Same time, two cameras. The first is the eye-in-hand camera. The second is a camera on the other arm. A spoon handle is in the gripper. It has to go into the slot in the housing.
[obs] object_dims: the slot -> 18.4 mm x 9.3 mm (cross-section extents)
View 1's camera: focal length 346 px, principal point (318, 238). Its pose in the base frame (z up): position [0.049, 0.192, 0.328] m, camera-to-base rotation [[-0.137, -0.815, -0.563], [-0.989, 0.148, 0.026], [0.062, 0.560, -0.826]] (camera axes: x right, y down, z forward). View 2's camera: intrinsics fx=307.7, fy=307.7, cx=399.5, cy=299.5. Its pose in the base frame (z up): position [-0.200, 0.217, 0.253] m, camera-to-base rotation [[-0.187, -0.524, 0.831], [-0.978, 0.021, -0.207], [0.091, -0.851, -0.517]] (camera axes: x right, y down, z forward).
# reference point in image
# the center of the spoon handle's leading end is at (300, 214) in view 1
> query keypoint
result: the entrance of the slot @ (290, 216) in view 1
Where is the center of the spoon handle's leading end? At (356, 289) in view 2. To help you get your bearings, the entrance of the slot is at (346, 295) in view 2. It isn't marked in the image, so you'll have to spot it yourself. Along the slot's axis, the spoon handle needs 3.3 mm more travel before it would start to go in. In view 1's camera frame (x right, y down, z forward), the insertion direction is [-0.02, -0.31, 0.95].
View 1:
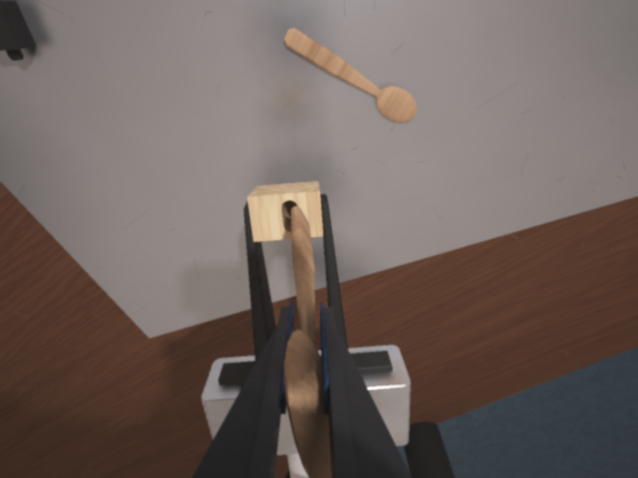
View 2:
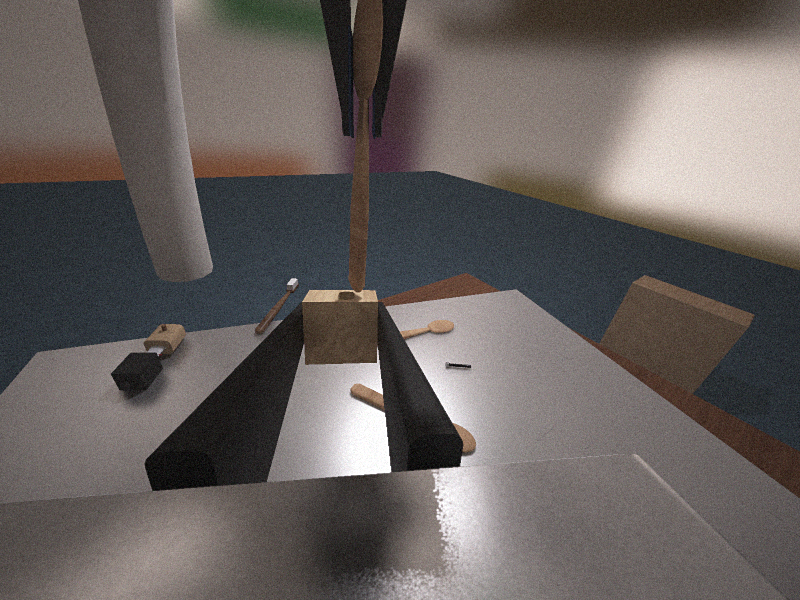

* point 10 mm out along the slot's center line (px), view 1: (289, 221)
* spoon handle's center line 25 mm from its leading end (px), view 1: (301, 236)
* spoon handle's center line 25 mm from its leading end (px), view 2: (358, 247)
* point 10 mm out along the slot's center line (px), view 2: (346, 278)
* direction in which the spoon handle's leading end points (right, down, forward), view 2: [-0.10, 0.89, 0.44]
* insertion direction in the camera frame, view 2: [-0.04, 0.96, 0.27]
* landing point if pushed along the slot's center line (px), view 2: (356, 294)
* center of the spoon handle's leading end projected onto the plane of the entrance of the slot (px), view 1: (300, 213)

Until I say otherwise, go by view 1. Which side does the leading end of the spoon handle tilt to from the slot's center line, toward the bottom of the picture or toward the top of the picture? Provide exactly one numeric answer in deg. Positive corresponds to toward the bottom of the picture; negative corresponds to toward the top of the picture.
-11

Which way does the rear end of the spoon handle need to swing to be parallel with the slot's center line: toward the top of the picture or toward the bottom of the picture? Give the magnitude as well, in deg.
11° up

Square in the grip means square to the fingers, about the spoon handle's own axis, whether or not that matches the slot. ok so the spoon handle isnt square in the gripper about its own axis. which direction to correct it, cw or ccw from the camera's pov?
cw

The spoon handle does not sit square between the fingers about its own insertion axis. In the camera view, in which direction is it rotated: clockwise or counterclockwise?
Counterclockwise

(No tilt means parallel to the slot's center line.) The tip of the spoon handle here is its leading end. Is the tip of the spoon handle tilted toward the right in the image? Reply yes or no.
no

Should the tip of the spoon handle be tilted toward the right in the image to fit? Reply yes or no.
yes

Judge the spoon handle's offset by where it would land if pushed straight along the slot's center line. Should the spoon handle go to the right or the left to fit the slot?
It should go to the left.

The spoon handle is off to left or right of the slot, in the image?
Right

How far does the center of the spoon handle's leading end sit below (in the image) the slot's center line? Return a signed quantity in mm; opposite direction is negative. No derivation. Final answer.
-1.7

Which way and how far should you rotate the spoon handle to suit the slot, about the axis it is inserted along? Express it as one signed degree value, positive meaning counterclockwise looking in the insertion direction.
-22°

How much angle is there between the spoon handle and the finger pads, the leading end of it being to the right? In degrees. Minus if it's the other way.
-3

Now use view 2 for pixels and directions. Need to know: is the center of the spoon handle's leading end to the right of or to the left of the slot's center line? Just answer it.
right

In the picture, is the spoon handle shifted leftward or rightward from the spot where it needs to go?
It's shifted rightward.
